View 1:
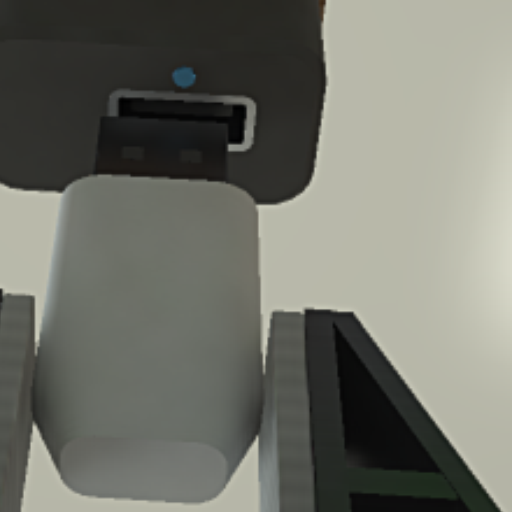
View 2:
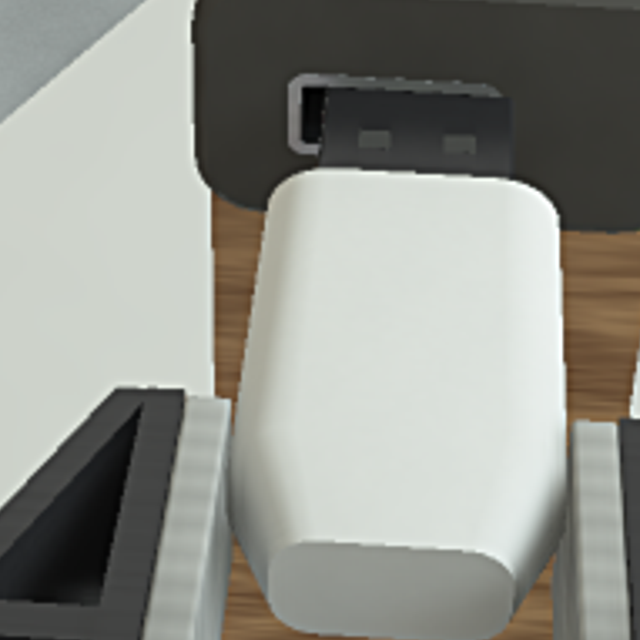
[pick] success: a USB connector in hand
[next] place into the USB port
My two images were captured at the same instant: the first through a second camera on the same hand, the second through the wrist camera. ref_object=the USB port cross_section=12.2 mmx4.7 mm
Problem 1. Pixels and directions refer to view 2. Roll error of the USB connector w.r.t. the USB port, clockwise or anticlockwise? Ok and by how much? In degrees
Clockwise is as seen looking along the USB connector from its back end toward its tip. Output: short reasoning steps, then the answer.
Across its tip, its midline runs from (326, 113) to (511, 124)
Matched to the USB port, that would run from (326, 113) to (511, 124)
So it's rolled about 0°
=> 0 degrees
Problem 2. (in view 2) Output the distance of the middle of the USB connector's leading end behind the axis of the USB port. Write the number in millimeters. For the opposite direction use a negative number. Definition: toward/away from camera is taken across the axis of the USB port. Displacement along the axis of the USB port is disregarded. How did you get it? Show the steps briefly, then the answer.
View 2: tip at (418, 118), USB port at (393, 119)
View 1: tip at (162, 137), USB port at (181, 120)
Let g be the gap along the axis, d the offset away from view 2's camera, and s the offset to the right in view 2
s ≈ 1.6 mm
In view 2 it looks -0.2 mm out along the axis: 0.57 g + 0.82 d - 0.01 s = -0.2
In view 1 it looks 1.7 mm out along the axis: 0.58 g - 0.81 d - 0.03 s = 1.7
Solving: g = 1.4 mm, d = -1.2 mm
=> -1.2
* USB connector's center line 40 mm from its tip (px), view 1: (143, 467)
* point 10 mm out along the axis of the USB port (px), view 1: (178, 185)
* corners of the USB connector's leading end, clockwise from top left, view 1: (100, 114), (227, 121), (224, 159), (99, 152)
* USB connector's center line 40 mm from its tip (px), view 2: (390, 589)
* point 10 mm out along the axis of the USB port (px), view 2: (386, 212)
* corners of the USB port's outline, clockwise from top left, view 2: (301, 84), (489, 95), (484, 154), (300, 143)
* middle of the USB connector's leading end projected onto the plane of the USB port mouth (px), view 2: (419, 107)
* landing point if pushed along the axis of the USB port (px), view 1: (163, 129)
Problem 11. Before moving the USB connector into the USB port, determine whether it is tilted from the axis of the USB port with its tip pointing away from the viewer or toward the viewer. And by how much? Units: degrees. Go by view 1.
0 degrees
